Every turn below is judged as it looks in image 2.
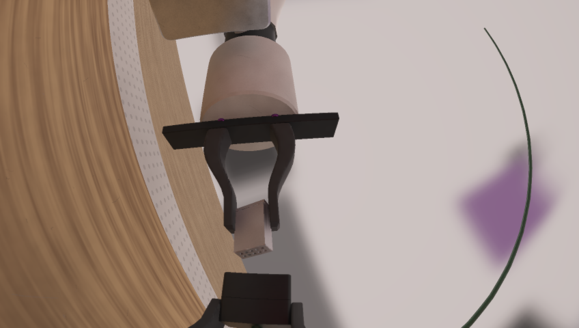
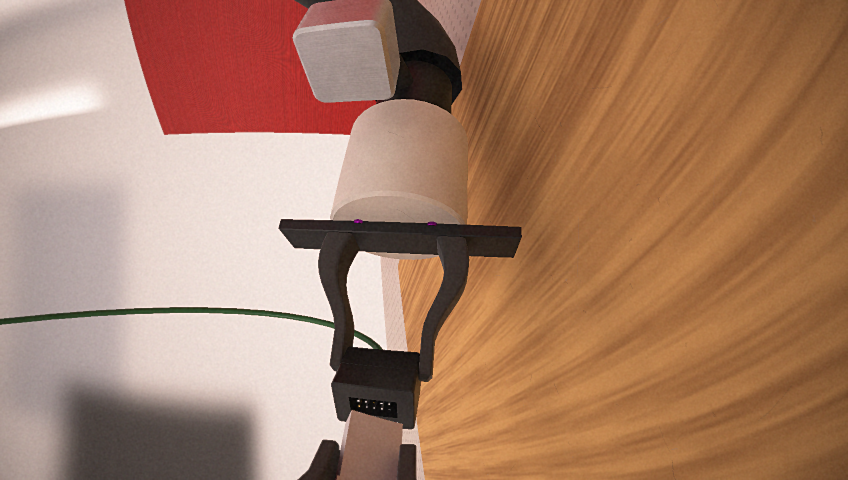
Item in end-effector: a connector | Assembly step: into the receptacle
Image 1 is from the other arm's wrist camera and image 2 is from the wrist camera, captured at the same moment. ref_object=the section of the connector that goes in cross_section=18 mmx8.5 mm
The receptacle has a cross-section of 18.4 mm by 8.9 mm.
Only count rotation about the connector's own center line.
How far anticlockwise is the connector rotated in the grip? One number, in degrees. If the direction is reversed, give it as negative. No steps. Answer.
-22
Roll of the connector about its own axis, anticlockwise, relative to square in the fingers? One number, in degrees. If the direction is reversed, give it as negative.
-22
